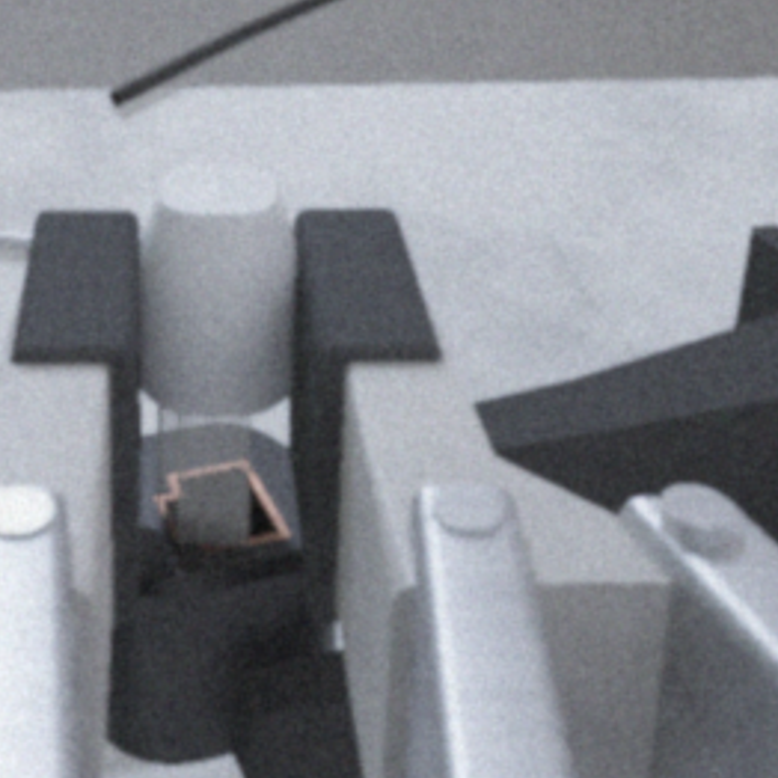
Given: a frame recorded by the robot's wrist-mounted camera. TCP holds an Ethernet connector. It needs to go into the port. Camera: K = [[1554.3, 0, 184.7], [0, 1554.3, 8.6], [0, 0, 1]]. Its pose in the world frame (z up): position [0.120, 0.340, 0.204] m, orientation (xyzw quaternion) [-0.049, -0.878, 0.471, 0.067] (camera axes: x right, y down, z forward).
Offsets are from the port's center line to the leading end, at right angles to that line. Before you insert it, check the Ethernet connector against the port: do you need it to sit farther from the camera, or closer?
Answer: Farther
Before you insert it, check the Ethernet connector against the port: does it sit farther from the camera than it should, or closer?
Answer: Closer
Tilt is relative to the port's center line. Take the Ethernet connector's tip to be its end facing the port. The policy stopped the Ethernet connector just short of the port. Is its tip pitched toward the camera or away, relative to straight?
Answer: Its tip is pitched away from the camera.
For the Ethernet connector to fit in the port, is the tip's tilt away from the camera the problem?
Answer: Yes
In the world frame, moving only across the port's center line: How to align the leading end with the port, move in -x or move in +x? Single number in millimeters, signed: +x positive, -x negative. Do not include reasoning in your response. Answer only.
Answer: -1.3
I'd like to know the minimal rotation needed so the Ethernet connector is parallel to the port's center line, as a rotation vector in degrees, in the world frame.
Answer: [2, 2, 0]
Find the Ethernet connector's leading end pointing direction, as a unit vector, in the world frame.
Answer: [-0.03, 0.27, -0.96]
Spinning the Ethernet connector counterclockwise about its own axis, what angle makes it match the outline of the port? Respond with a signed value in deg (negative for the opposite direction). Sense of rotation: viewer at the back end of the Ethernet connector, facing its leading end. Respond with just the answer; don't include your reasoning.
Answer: 20
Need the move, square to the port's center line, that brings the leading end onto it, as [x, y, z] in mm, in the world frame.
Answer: [-1.3, -1.0, -0.2]
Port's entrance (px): [226, 505]
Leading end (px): [215, 509]
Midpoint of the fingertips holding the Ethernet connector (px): [215, 331]
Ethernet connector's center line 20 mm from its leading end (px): [217, 330]
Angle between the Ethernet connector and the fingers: 90°
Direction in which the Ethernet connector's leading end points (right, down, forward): [0.00, 0.95, 0.31]
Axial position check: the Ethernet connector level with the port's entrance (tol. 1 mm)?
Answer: Yes
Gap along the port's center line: 0.4 mm
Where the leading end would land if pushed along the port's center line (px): [215, 512]
